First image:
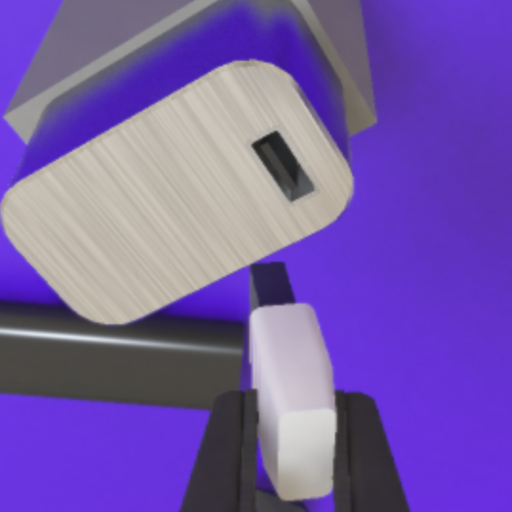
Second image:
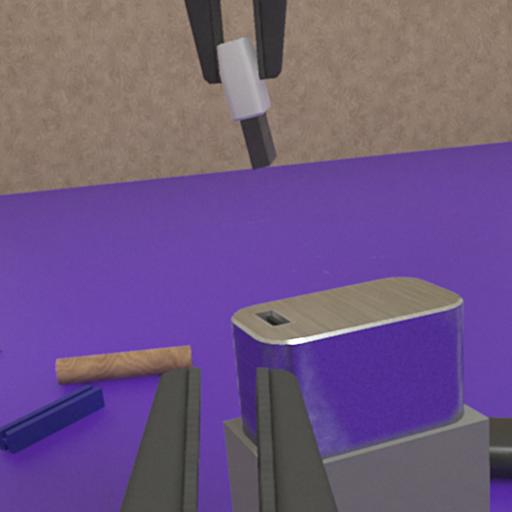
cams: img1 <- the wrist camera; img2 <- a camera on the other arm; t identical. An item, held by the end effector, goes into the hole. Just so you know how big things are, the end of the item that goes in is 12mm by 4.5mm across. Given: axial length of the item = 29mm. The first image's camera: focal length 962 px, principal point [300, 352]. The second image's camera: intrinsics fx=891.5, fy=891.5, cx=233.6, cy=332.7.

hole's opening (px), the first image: [283, 167]
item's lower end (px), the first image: [266, 300]
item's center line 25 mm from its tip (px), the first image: [299, 430]
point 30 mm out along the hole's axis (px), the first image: [281, 272]
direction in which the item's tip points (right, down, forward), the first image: [-0.17, -0.61, 0.77]
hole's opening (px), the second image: [272, 318]
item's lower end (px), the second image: [265, 163]
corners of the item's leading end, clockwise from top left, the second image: [259, 160], [277, 156], [270, 165], [252, 170]
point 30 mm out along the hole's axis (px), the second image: [263, 203]
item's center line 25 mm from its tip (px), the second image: [238, 58]
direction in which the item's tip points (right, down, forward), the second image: [0.26, 0.91, 0.31]
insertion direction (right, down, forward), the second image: [0.09, 0.94, 0.32]
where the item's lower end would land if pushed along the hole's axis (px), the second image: [278, 321]
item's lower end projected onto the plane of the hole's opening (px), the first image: [272, 151]
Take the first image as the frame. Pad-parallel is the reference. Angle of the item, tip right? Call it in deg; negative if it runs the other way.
-9.4
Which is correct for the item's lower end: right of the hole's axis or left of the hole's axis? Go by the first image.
left
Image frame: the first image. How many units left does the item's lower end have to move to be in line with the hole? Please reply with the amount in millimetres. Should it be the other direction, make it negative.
-1.9
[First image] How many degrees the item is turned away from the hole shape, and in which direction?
31.1° clockwise
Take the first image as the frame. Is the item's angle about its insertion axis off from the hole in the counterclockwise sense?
No.
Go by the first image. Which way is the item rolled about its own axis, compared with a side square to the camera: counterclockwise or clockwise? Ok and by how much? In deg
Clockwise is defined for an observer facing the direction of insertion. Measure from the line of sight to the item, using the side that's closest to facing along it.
clockwise, 11.3 degrees
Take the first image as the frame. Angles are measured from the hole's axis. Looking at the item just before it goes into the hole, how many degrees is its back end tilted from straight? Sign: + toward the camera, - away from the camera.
+1.8°
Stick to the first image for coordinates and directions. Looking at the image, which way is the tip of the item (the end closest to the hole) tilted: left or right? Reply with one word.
left
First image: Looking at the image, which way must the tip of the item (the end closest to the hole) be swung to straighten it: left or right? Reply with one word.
right
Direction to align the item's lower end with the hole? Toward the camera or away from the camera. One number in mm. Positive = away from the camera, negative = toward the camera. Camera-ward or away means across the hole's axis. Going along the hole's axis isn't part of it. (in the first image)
2.8
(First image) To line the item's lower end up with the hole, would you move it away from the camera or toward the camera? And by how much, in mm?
away, 2.8 mm
